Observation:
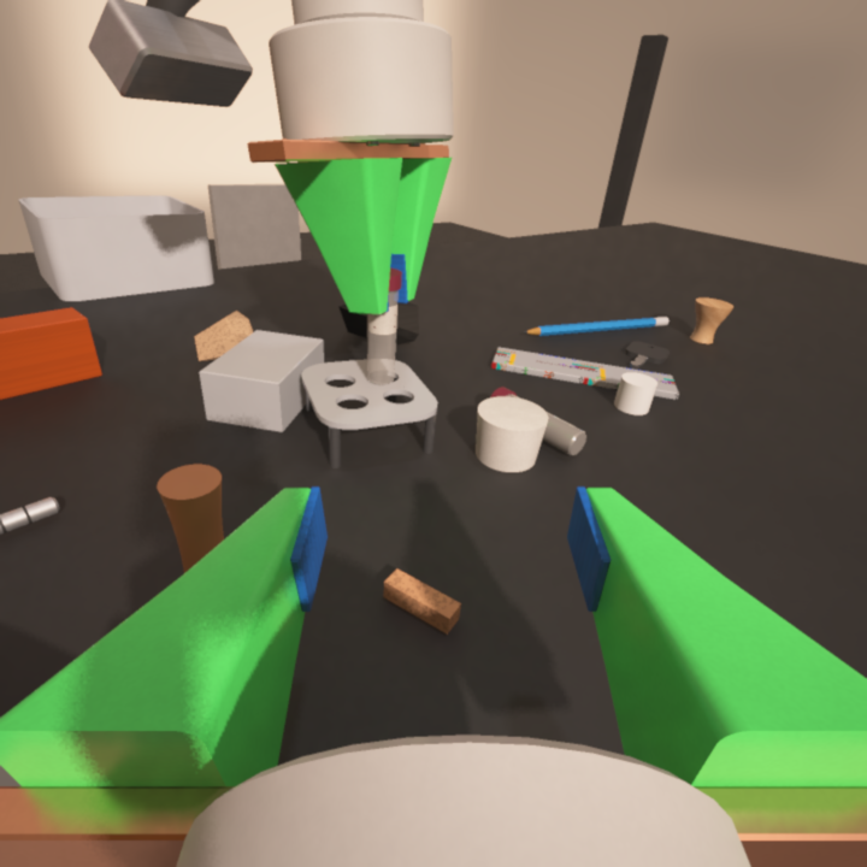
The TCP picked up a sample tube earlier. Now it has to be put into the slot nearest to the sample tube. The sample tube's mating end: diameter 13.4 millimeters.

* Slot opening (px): (384, 376)
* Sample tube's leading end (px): (380, 379)
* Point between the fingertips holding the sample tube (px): (383, 306)
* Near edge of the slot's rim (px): (383, 383)
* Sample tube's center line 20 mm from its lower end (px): (381, 342)
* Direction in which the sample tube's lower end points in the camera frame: [-0.08, 0.85, 0.51]
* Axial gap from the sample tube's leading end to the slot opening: 0.1 mm
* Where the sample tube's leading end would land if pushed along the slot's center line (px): (380, 379)
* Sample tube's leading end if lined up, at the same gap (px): (384, 376)
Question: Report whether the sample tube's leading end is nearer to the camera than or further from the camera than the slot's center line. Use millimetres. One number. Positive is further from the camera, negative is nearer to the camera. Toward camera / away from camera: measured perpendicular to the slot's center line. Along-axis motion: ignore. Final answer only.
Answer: -4.3
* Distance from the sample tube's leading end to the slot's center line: 4.6 mm
